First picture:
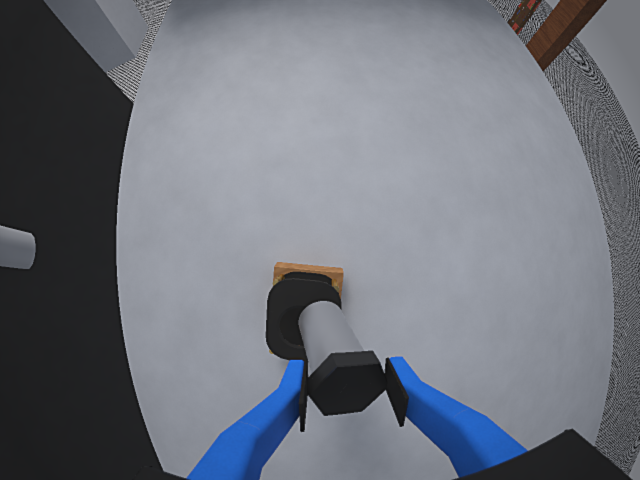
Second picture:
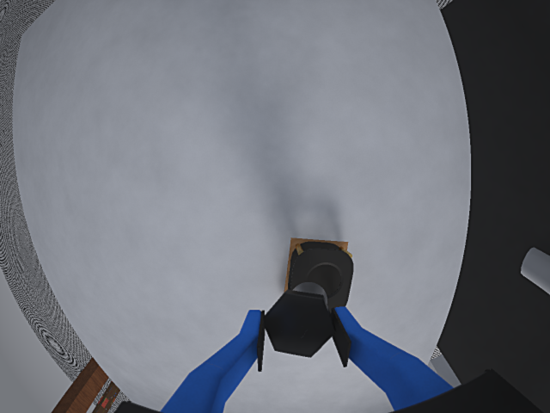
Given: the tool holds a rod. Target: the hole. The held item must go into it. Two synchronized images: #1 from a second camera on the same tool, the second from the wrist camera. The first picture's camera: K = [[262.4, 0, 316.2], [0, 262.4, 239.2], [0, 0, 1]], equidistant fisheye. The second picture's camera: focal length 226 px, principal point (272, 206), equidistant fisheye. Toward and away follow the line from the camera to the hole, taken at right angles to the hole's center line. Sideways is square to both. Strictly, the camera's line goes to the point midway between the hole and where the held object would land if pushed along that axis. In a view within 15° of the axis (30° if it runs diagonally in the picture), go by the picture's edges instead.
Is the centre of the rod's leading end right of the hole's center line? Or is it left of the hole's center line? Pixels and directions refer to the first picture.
right
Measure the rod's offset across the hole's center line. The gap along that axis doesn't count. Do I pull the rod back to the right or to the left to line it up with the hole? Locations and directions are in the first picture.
left
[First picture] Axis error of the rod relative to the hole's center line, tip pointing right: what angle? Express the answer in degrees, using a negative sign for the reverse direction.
-14
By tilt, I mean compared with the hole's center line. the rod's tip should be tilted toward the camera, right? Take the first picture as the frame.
no
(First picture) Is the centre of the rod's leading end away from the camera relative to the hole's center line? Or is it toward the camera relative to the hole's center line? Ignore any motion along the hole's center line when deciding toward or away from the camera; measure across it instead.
toward
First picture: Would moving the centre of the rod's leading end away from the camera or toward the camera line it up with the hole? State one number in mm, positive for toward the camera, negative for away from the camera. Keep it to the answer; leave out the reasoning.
-13
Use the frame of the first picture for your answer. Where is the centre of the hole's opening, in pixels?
(300, 327)
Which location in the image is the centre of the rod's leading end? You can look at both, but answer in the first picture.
(321, 320)
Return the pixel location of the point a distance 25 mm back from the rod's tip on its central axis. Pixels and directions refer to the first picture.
(329, 342)
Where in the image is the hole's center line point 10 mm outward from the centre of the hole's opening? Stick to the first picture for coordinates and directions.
(298, 332)
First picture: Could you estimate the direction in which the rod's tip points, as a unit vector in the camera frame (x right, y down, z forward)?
[-0.20, -0.26, 0.95]
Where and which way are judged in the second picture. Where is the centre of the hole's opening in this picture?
(324, 281)
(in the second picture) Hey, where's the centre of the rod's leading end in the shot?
(308, 300)
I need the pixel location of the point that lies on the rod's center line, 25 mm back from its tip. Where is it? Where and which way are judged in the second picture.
(305, 307)
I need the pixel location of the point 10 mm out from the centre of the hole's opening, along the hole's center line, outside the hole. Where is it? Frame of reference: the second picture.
(326, 285)
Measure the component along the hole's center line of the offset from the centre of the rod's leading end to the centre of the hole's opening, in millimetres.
14
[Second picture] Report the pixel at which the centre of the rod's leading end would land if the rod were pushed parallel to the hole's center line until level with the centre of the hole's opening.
(306, 293)
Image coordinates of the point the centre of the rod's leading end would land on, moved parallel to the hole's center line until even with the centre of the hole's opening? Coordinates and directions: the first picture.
(321, 314)
